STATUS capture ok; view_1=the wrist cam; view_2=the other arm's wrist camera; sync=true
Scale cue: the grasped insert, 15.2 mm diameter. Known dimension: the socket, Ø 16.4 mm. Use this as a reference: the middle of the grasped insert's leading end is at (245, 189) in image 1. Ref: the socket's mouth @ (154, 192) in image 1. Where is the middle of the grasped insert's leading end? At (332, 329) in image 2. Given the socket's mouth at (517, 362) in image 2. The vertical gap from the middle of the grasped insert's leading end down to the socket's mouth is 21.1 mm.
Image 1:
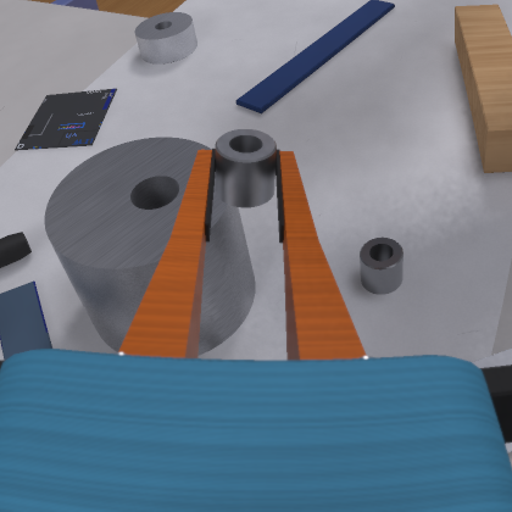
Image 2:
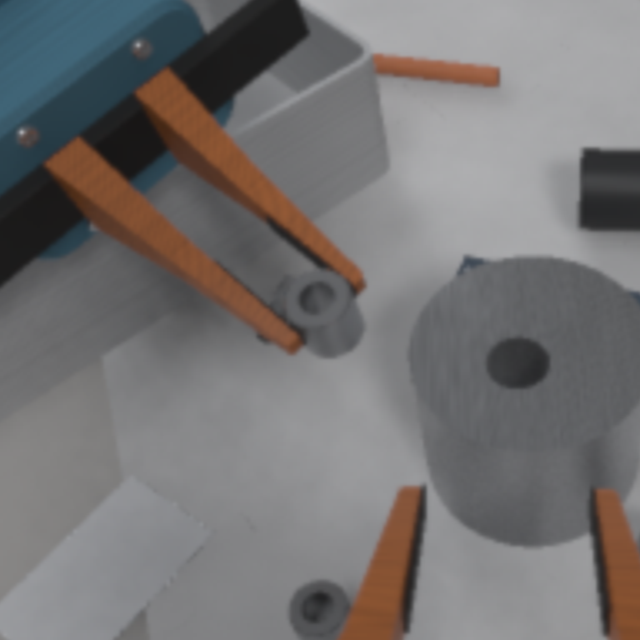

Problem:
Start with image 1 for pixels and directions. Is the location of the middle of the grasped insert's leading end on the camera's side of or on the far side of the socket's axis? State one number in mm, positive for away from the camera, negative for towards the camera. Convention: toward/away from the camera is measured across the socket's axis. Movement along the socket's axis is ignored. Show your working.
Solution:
Image 1: bottom at (245, 189), socket at (154, 192)
Image 2: bottom at (332, 329), socket at (517, 362)
Let g be the gap along the axis, d the offset away from image 1's camera, and s the offset to the right in image 1
s ≈ 25.3 mm
In image 1 it looks -6.7 mm out along the axis: 0.78 g + 0.62 d - 0.05 s = -6.7
In image 2 it looks 9.0 mm out along the axis: 0.6 g - 0.4 d - 0.69 s = 9.0
Solving: g = 20.8 mm, d = -34.9 mm
Answer: -34.9

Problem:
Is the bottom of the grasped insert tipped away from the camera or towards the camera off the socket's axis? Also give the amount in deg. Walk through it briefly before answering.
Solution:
Bottom at (245, 189)
10 mm back along its center line: (245, 157)
If it were straight, that would be at (238, 160)
The difference has a component of 1.0 px away from the camera
At about 2.47 px/mm, that's 1.0 / 2.47 = 0.4 mm
Its top leans asin(0.4 / 10) = 2° that way, so its bottom points towards the camera
Answer: 2 deg towards

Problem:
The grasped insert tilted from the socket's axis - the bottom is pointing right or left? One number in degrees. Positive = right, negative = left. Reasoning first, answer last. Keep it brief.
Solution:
Bottom at (245, 189)
10 mm back along its center line: (245, 157)
If it were straight, that would be at (238, 160)
The difference has a component of 7.3 px right
At about 3.98 px/mm, that's 7.3 / 3.98 = 1.8 mm
Its top leans asin(1.8 / 10) = 10° that way, so its bottom points left
Answer: -10

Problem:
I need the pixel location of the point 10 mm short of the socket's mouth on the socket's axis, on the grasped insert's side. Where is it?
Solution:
(147, 168)

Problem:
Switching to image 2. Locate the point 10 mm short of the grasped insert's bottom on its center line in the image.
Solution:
(321, 307)

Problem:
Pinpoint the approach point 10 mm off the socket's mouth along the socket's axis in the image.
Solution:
(517, 338)

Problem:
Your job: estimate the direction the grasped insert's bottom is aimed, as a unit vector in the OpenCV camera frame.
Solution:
[0.08, 0.44, 0.89]

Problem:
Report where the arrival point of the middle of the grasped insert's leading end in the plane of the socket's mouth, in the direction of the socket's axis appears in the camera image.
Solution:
(347, 382)

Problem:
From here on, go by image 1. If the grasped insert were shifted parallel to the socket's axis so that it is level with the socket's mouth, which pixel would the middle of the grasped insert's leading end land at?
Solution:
(257, 244)

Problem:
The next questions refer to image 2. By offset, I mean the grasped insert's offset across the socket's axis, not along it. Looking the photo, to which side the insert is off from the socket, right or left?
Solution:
Left

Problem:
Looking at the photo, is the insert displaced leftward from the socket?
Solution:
Yes
